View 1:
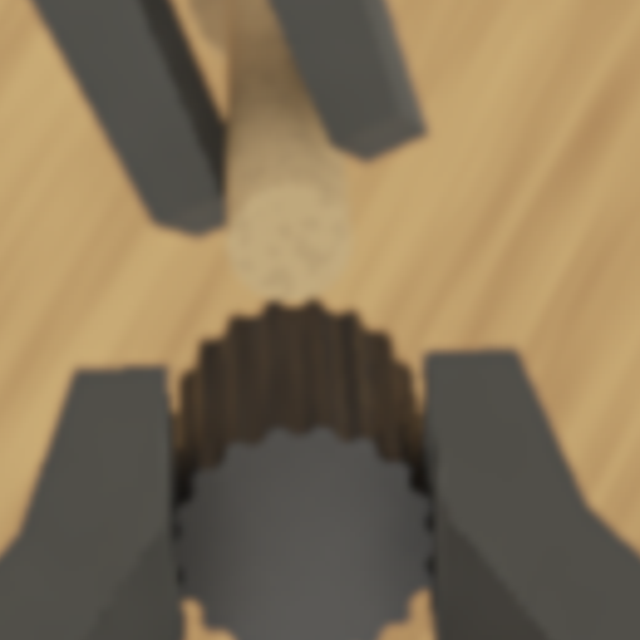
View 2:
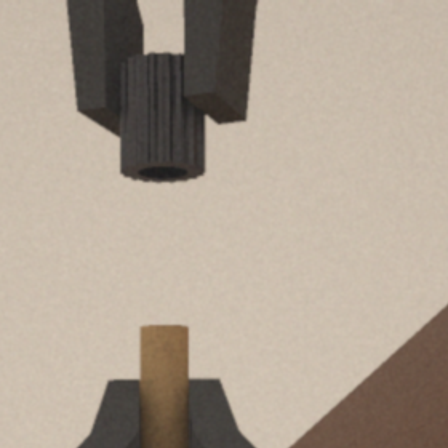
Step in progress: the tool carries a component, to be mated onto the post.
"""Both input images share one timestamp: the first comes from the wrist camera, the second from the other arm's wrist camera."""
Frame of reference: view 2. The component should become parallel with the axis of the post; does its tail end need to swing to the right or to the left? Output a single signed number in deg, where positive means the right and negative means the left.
0.0
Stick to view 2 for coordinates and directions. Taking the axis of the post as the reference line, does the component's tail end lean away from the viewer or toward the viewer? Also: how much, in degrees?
0.0°
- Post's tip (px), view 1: [289, 243]
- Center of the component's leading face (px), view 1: [297, 410]
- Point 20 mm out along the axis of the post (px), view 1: [295, 362]
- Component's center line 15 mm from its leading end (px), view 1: [302, 522]
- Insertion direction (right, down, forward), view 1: [-0.02, -0.43, 0.90]
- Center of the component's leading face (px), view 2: [163, 172]
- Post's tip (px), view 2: [164, 327]
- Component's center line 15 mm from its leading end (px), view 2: [162, 86]
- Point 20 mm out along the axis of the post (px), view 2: [163, 212]
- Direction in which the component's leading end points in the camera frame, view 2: [0.01, 1.00, 0.03]
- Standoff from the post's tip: 26.9 mm
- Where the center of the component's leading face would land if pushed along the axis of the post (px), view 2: [164, 327]
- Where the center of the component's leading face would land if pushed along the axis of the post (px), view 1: [289, 245]
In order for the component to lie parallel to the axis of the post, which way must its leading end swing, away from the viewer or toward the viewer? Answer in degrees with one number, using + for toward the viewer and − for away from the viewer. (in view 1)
0.0
